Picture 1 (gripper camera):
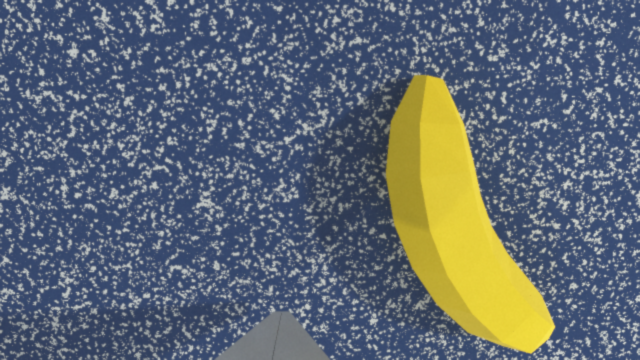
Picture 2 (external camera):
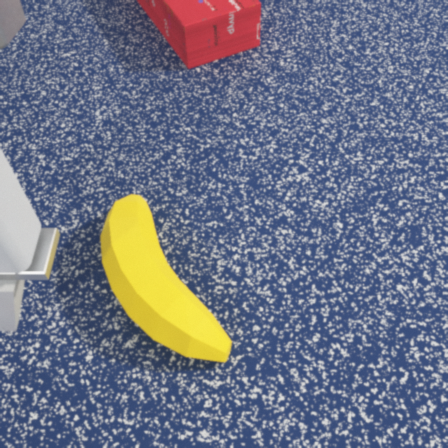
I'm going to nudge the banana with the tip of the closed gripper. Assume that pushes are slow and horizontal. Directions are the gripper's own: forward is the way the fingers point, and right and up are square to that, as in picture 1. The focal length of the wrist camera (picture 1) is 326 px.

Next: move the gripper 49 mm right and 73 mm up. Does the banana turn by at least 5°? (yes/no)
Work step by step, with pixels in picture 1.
The push goes from [281, 316] to [412, 141].
In picture 1, it goes mostly up.
The center of mass is at [461, 240].
The push's line passes left of the center of mass.
Pushing up, left of the center of mass, turns it clockwise.
Answer: yes
